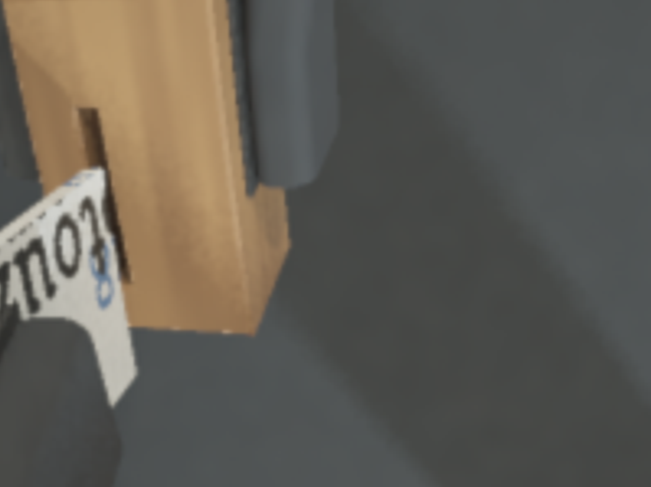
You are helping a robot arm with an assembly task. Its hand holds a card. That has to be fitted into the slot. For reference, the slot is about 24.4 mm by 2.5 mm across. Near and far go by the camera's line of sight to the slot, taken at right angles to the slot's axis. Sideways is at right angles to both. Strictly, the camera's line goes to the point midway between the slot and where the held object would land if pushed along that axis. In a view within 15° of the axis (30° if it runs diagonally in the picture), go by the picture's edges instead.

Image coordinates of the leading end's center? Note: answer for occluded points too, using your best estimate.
(110, 274)
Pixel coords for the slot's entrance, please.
(103, 202)
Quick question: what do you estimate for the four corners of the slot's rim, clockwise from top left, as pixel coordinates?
(75, 109), (95, 109), (131, 287), (112, 286)
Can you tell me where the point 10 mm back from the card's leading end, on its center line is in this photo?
(76, 309)
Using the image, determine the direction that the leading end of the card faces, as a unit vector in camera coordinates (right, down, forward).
[0.05, -0.44, 0.90]
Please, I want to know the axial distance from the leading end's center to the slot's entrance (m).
0.010 m
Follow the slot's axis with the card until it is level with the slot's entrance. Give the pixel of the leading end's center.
(139, 224)
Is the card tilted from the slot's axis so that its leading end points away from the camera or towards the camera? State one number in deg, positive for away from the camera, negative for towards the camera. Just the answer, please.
13
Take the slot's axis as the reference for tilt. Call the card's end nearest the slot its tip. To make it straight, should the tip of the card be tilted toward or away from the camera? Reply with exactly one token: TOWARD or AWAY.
TOWARD
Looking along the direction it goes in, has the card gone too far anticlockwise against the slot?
Yes
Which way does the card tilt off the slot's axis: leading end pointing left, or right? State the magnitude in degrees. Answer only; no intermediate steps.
Right, 8°
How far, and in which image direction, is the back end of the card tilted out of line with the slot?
8° to the left
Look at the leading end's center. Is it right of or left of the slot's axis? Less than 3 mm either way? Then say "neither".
Right
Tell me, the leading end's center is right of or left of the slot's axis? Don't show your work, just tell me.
Right
